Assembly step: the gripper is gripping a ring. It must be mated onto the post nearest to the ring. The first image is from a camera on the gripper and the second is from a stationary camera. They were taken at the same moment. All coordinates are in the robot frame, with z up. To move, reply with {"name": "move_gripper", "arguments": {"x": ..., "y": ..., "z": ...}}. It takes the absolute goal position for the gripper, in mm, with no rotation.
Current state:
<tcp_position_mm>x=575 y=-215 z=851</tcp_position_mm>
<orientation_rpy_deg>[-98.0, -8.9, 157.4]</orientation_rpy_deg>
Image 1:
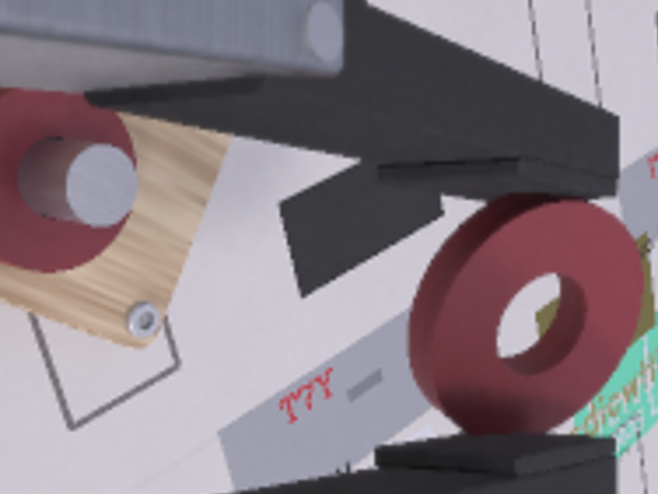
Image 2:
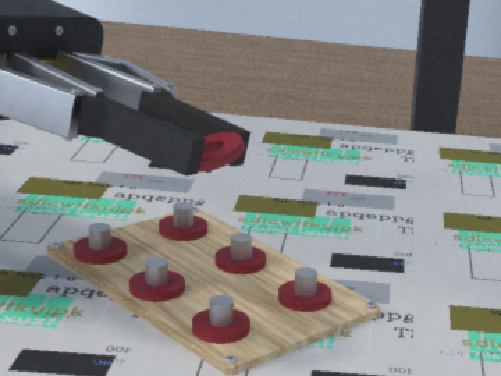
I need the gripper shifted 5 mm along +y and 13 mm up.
{"name": "move_gripper", "arguments": {"x": 575, "y": -210, "z": 864}}
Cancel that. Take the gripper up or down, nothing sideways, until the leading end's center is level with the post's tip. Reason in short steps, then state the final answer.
Now at x=575 y=-215 z=851
Move by x=0 y=0 z=-86
x: 575 + 0 = 575
y: -215 + 0 = -215
z: 851 - 86 = 765
Answer: {"name": "move_gripper", "arguments": {"x": 575, "y": -215, "z": 765}}
